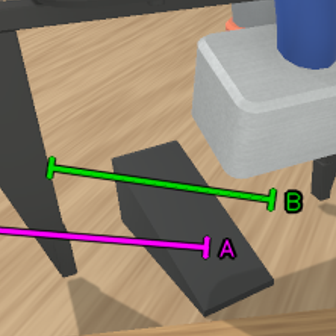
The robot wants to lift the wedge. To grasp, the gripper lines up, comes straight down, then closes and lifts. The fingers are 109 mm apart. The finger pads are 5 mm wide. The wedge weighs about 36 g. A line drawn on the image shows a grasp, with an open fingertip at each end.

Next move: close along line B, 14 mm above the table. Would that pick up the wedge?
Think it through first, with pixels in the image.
Open fingertips: (50, 167) and (271, 199)
Way in: clear.
The fingers overlap it by 18 mm from their tips.
They meet a corner or a slope.
That's too steep for friction to hold.
Answer: No
